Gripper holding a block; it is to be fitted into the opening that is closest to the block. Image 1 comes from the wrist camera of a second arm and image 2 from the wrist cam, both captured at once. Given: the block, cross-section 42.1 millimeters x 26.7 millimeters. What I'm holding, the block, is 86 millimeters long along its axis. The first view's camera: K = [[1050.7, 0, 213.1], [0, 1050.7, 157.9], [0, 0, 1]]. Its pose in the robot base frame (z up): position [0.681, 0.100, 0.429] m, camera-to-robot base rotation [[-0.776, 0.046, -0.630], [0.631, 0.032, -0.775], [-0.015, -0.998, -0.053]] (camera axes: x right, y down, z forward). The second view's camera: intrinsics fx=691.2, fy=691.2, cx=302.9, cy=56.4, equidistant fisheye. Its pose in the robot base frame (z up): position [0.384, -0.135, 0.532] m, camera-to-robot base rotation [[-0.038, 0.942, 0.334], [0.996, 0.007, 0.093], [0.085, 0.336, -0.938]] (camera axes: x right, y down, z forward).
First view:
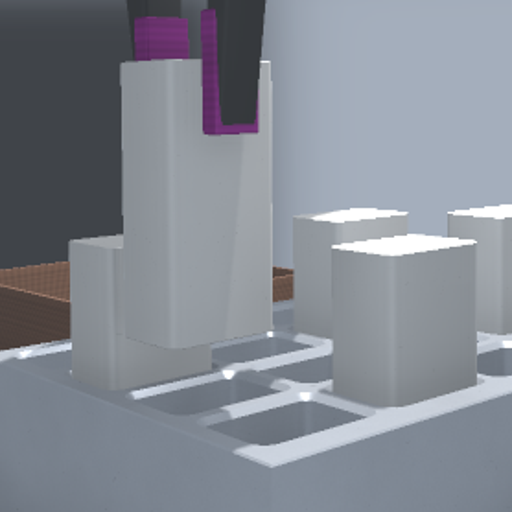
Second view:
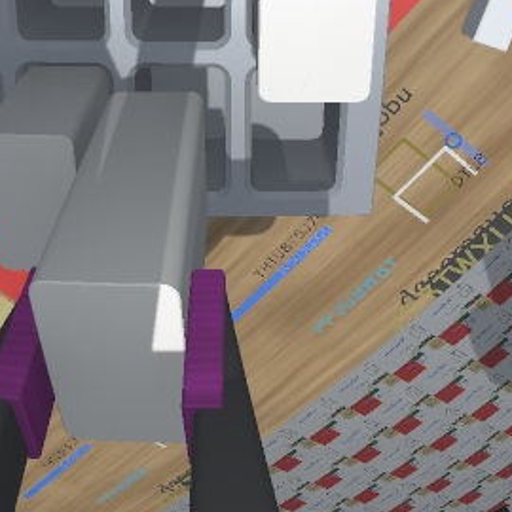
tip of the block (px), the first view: [199, 334]
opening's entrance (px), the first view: [208, 391]
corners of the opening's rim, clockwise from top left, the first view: [126, 395], [232, 371], [289, 387], [180, 414]
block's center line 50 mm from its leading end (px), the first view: [198, 176]
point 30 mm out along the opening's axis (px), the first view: [207, 296]
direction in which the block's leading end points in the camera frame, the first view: [0.01, 1.00, 0.05]
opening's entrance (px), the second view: [180, 134]
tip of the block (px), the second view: [159, 159]
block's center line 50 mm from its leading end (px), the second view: [137, 261]
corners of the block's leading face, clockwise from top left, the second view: [108, 91], [203, 91], [208, 220], [121, 220]
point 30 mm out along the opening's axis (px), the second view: [172, 182]
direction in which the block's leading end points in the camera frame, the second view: [-0.08, -0.33, 0.94]
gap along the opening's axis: 17 mm
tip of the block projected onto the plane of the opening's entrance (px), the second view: [165, 133]
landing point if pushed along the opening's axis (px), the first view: [200, 388]
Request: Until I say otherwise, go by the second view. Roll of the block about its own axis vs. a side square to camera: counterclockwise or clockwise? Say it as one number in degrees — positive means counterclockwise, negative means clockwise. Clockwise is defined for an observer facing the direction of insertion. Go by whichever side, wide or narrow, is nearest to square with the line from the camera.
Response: 15
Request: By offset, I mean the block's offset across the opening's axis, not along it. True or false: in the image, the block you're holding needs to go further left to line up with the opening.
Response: False
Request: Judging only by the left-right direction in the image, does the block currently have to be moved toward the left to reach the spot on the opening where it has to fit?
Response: No
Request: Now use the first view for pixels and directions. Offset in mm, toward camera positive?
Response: -4 mm
